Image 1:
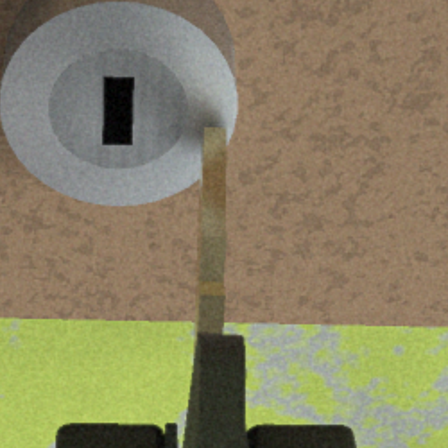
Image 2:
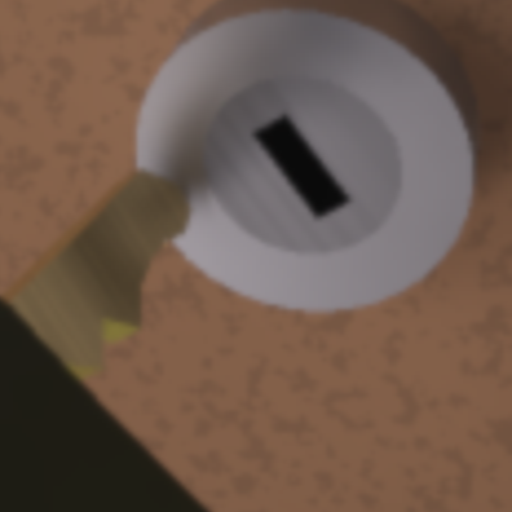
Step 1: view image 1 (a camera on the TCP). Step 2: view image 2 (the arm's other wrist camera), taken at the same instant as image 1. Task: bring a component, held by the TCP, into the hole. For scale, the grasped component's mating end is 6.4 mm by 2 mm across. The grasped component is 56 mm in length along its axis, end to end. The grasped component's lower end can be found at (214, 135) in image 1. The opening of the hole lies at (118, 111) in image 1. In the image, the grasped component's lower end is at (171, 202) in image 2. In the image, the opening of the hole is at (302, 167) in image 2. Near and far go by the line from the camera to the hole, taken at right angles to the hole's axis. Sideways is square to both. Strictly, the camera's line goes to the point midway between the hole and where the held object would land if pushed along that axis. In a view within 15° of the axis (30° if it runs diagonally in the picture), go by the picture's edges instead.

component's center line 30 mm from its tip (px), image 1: (207, 412)
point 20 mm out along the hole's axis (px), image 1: (112, 264)
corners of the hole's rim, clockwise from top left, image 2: (251, 132), (286, 112), (352, 200), (317, 220)
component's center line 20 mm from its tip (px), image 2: (63, 326)
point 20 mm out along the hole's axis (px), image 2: (240, 335)
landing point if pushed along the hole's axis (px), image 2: (172, 200)
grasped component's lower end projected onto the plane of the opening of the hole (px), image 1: (214, 133)

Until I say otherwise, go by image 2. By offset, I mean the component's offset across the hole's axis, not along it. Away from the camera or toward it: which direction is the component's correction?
Toward the camera.

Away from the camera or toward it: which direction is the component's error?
Away from the camera.

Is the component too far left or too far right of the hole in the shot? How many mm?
Left, 6.5 mm

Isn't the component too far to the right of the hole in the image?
No

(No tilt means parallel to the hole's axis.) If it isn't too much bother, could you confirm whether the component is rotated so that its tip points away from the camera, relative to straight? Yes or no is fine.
Yes

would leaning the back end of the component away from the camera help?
yes

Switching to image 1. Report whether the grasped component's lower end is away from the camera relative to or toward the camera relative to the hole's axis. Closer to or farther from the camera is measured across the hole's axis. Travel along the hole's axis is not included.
away

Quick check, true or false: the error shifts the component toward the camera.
False
